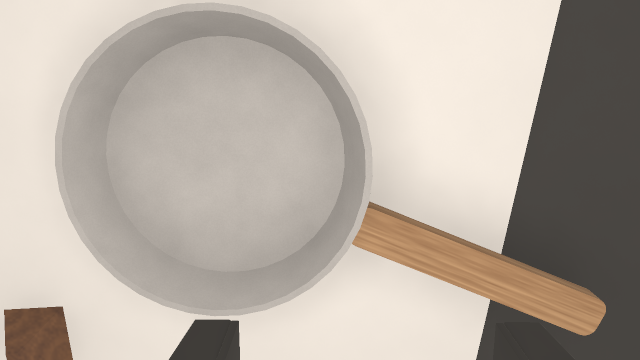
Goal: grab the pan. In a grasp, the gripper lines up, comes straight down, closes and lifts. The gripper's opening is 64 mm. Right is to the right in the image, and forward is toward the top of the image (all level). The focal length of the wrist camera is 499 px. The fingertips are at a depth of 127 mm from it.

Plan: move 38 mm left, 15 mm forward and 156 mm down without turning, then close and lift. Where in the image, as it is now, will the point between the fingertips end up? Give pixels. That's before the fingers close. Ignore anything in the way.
(277, 175)

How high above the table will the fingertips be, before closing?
5 mm

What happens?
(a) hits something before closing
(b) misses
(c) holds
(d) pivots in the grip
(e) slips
a
